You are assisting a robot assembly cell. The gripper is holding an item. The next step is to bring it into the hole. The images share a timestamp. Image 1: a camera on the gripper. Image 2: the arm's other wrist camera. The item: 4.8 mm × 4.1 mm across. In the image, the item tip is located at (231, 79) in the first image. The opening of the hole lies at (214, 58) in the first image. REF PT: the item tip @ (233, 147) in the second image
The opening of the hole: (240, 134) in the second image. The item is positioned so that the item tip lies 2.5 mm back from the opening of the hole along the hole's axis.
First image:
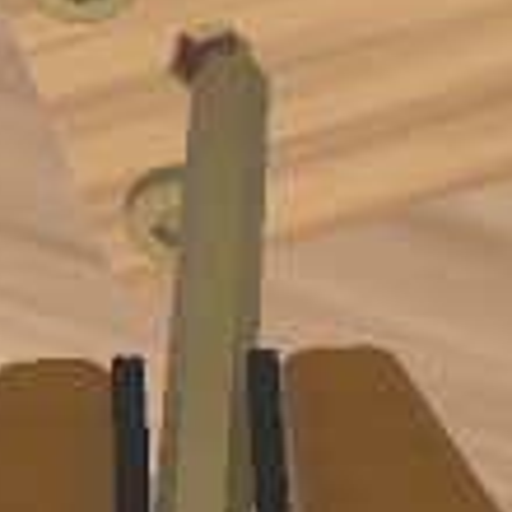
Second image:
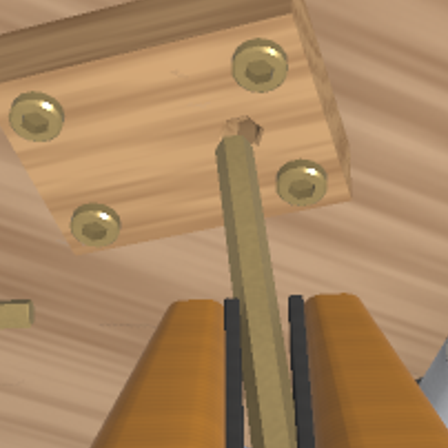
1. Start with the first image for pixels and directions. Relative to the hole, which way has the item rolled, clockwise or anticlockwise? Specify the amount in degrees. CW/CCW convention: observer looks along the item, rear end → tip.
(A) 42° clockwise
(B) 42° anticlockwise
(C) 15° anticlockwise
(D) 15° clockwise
D

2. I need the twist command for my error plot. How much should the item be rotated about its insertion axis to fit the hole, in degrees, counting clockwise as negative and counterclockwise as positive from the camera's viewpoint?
15°

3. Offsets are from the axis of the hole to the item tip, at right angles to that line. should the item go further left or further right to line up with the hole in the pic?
further left

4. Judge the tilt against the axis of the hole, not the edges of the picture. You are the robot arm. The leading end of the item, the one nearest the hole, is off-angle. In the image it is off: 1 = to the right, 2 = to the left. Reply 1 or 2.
1
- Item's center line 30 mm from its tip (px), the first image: (209, 402)
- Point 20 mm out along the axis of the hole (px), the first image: (247, 253)
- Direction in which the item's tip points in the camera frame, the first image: [0.05, -0.62, 0.79]
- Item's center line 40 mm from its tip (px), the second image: (269, 396)
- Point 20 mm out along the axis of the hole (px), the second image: (234, 243)
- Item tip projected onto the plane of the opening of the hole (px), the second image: (234, 134)
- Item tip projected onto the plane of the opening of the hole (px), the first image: (227, 57)
